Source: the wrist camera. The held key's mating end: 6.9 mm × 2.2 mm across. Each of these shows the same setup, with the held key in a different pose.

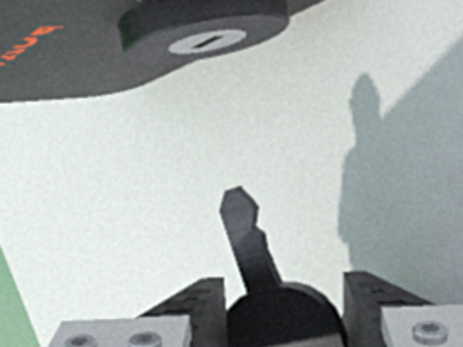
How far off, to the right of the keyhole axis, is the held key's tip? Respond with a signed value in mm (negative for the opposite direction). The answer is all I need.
-1
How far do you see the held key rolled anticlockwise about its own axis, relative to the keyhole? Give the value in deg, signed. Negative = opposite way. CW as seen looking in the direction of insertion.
-19
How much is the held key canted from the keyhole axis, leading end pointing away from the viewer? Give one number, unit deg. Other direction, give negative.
-1
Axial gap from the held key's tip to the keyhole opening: 24 mm

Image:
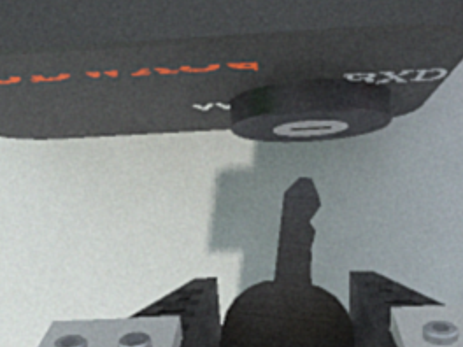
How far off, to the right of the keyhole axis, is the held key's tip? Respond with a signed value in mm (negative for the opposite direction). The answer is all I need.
-1
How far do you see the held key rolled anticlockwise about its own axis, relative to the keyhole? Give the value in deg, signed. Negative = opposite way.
0
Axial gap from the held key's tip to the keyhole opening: 8 mm

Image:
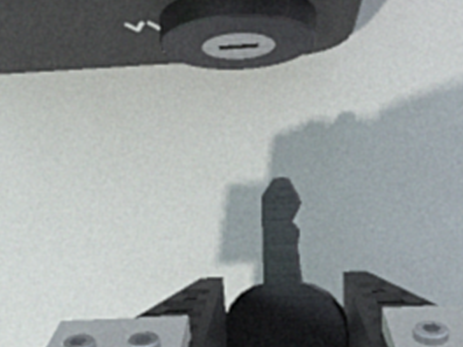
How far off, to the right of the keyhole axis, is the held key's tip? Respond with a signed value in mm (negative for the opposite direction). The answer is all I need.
+7
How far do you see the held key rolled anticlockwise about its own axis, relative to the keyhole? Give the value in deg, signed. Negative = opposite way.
+21
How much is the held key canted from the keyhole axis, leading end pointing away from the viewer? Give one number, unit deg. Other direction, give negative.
-3
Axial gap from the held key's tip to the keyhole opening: 24 mm

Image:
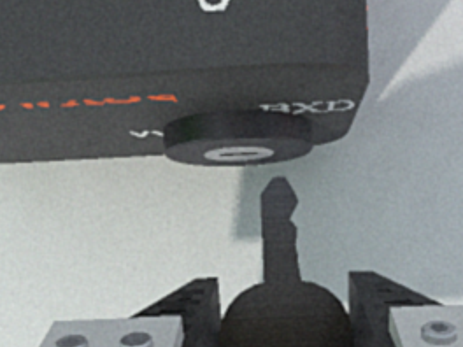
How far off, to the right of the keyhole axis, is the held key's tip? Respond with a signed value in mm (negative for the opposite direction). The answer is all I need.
+7
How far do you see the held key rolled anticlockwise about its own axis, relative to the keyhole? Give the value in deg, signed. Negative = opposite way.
-1
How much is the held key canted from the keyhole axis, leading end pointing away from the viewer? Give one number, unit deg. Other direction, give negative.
0
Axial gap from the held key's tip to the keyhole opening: 6 mm

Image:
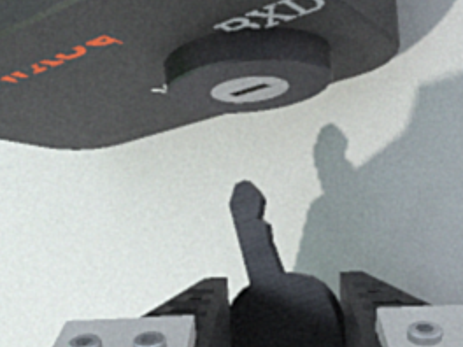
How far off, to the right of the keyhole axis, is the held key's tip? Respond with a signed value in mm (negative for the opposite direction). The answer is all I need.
-3
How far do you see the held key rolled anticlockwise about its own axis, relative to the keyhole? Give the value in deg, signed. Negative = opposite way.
0
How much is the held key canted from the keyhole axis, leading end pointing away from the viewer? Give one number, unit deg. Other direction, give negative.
+6
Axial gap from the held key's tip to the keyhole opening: 13 mm
